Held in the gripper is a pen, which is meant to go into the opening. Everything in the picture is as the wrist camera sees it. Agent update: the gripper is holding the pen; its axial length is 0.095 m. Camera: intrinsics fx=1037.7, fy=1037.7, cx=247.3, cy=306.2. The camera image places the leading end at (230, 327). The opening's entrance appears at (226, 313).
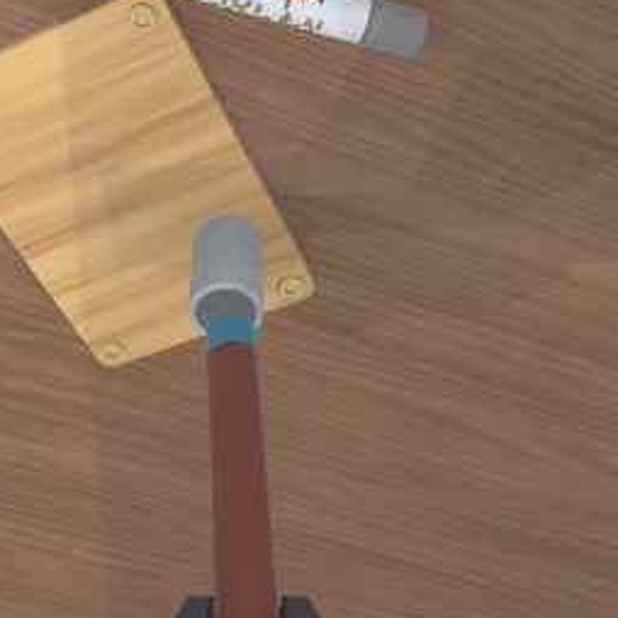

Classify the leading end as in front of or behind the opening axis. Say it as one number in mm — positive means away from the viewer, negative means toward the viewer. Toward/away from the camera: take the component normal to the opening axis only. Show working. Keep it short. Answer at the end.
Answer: Leading end at (230, 327), opening at (226, 313)
Gap along the axis ≈ 7.4 mm
Pushed straight in, it lands at (230, 306)
Its miss has a component of 7.5 px toward the viewer
Scale that way ≈ 3.58 px/mm
Offset = 7.5 / 3.58 = 2.1 mm
So: -2.1
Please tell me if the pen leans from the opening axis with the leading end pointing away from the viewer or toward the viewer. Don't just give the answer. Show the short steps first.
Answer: If it were straight, the pen would be seen about 40° from end-on
It's seen about 43° from end-on
Its tail end leans 43 - 40 = 3° away from the viewer, so its leading end points toward the viewer
So: toward
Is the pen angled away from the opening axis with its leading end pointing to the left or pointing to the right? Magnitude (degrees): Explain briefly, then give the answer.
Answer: Leading end at (230, 327)
50 mm back along its center line: (241, 521)
If it were straight, that would be at (226, 510)
The difference has a component of 15.5 px to the right
At about 5.7 px/mm, that's 15.5 / 5.7 = 2.7 mm
Its tail end leans asin(2.7 / 50) = 3° that way, so its leading end points to the left
So: left, 3 deg
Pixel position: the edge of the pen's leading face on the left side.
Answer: (210, 328)
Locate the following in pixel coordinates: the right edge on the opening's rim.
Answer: (257, 314)
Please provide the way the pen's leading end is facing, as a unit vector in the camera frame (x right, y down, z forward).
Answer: [-0.05, -0.67, 0.74]
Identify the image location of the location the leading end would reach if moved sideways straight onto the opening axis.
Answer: (225, 335)
